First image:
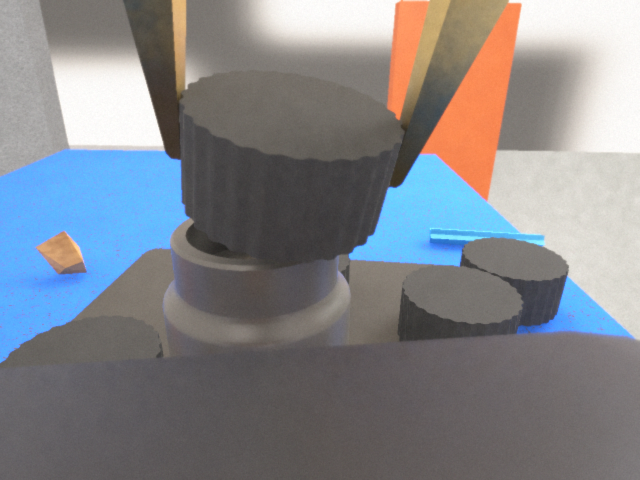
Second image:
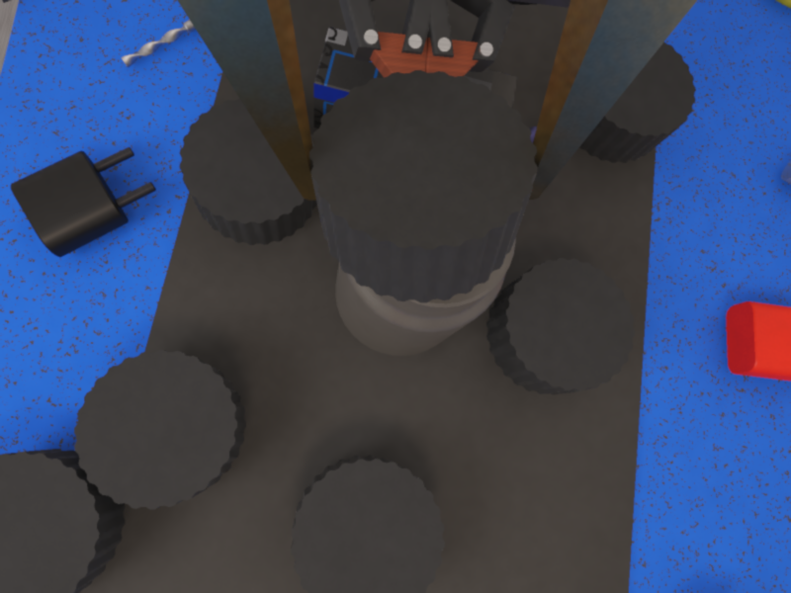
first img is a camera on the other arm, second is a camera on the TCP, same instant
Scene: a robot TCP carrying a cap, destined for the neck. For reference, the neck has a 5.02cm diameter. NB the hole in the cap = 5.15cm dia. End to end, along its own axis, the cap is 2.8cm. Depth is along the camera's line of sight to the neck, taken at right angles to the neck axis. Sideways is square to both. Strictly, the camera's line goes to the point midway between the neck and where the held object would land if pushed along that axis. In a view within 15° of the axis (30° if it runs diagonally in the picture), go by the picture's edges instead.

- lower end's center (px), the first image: (283, 200)
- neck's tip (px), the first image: (256, 229)
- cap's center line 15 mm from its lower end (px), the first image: (289, 154)
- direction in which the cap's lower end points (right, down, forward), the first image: [-0.16, 0.79, 0.59]
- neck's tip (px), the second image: (439, 228)
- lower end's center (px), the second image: (419, 215)
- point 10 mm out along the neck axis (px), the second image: (446, 217)
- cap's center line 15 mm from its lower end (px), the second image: (421, 184)
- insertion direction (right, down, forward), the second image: [-0.14, 0.22, 0.97]
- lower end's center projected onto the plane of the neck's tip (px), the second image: (413, 226)
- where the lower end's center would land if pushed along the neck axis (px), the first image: (283, 229)
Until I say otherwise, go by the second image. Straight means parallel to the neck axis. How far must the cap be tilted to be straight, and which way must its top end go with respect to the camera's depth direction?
8 degrees, top end toward the camera
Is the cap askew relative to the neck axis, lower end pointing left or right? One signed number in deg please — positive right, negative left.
+13
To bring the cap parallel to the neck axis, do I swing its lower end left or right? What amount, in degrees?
13° left
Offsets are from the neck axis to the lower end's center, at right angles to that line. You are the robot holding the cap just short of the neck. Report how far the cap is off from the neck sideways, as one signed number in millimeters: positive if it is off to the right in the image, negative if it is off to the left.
-7.3 mm
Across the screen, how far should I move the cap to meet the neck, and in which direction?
7.3 mm to the right
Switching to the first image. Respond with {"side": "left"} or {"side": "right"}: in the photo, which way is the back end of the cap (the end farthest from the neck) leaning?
{"side": "right"}
